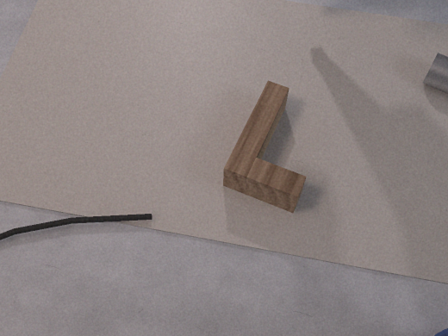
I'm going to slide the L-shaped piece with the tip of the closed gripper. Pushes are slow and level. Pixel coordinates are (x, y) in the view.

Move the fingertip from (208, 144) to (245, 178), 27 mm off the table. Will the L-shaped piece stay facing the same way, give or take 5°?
No.
